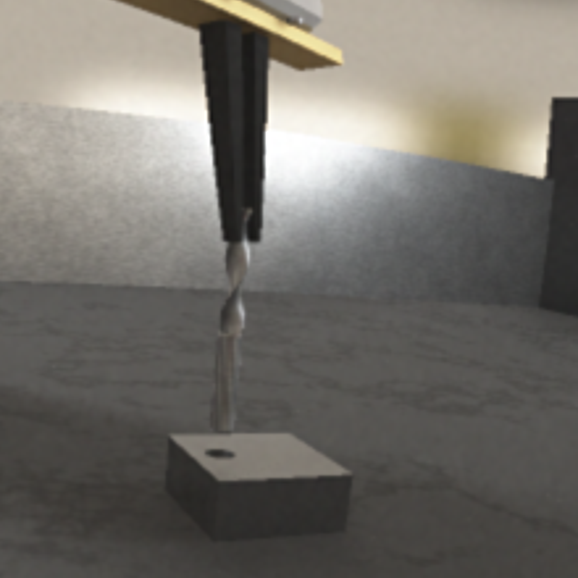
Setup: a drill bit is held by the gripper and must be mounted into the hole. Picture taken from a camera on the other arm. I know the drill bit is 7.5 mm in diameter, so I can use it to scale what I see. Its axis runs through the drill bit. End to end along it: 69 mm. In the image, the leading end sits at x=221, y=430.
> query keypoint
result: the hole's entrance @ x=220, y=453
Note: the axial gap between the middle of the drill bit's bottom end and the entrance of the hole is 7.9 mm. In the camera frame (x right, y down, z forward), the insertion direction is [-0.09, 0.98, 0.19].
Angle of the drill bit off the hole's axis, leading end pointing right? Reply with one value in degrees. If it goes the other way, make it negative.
0

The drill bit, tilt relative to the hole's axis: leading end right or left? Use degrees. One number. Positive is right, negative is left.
0

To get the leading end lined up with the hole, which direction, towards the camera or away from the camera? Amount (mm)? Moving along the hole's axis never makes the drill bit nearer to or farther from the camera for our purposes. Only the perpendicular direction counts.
Hard to tell from this view: probably between 5.0 mm towards and 7.0 mm away. I'd look again from closer, or from another side.
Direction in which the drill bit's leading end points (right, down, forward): [-0.09, 0.98, 0.18]
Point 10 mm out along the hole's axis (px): x=223, y=423
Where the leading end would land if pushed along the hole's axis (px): x=218, y=454
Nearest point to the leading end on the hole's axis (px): x=222, y=429
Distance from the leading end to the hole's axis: 0.8 mm
